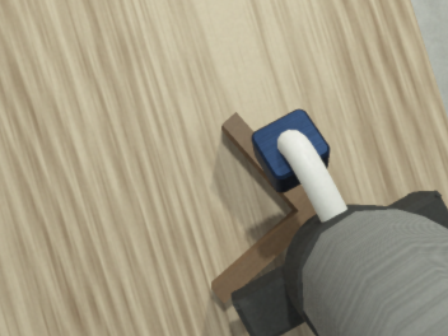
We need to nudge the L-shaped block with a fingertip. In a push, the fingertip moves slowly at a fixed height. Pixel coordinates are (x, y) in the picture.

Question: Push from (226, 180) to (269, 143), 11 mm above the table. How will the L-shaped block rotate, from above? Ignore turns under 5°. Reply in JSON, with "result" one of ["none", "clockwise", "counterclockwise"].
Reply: {"result": "clockwise"}
